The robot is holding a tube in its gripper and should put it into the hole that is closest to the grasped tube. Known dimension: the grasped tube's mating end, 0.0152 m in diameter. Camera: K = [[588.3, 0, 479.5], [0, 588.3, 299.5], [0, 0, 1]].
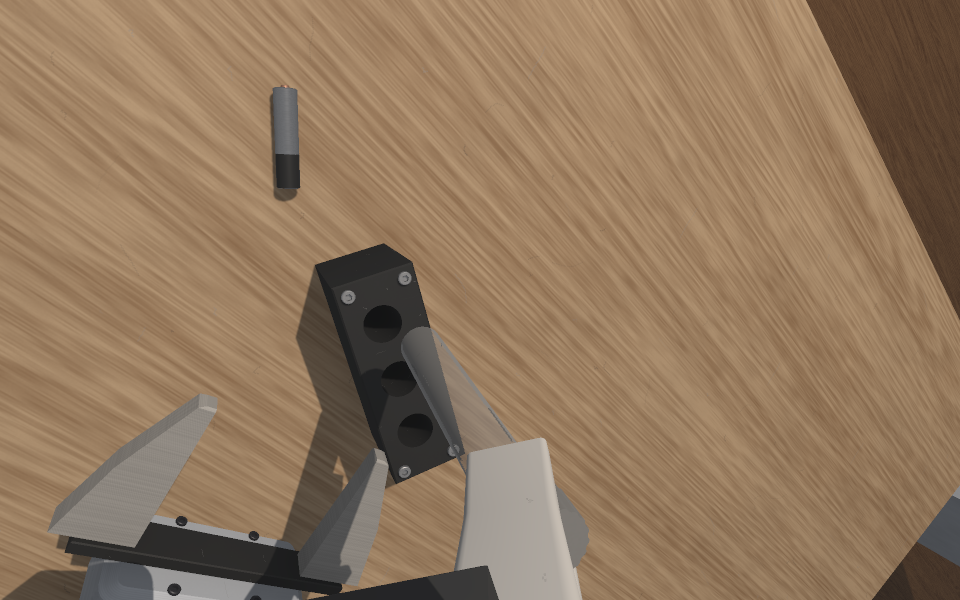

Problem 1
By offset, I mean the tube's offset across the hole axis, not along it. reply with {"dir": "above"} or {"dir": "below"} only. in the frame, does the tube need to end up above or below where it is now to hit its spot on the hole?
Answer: {"dir": "below"}
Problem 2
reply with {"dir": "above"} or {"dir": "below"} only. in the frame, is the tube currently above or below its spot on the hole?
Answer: {"dir": "above"}
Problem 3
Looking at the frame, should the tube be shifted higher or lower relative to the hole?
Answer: Lower
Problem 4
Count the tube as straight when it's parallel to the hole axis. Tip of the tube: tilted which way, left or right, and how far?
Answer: 4° to the right
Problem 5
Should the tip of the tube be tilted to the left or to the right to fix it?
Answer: The tip should be tilted to the left.
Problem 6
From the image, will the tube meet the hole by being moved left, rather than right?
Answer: Yes
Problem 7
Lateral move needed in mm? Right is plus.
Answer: -4 mm
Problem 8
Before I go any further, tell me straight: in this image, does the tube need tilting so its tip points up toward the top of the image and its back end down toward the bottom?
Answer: No
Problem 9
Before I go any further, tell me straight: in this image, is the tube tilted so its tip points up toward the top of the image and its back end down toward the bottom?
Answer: Yes
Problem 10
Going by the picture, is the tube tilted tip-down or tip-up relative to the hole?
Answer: tip-up
